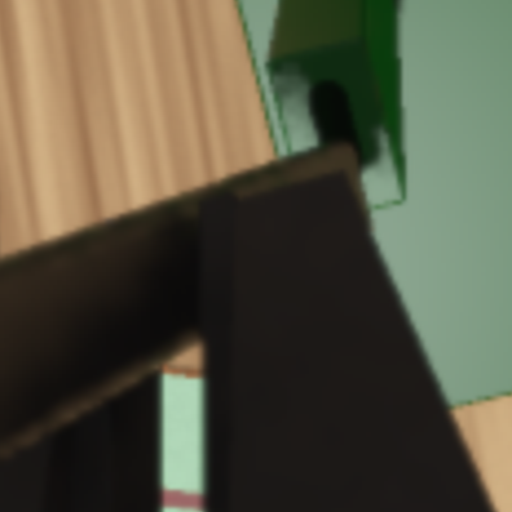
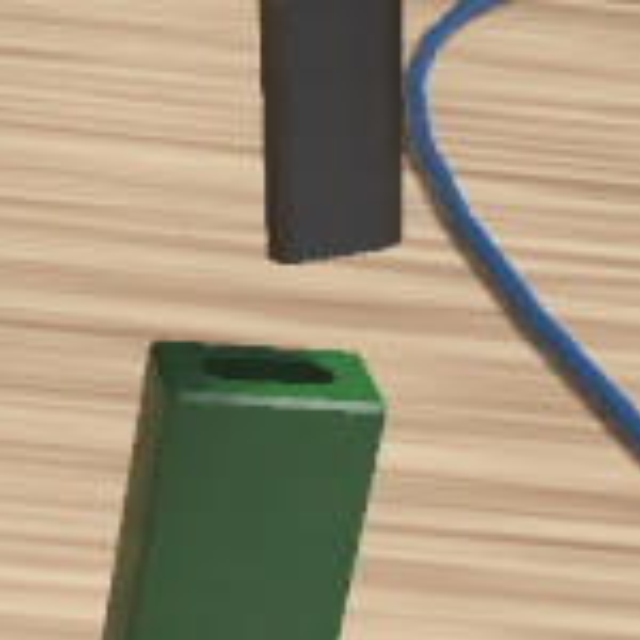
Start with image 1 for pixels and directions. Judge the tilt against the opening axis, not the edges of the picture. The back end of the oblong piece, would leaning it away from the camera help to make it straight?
Yes
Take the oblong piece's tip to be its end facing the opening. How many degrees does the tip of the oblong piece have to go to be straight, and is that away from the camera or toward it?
10°, toward the camera
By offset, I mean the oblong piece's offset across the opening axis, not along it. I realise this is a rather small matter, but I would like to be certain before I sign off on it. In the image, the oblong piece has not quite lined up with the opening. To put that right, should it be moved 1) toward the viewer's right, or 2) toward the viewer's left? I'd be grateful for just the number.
2
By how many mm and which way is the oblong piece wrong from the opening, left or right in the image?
1 mm right
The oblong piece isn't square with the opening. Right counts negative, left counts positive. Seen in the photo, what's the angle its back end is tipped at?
12°
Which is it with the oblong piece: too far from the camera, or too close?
Too far from the camera, 2 mm.
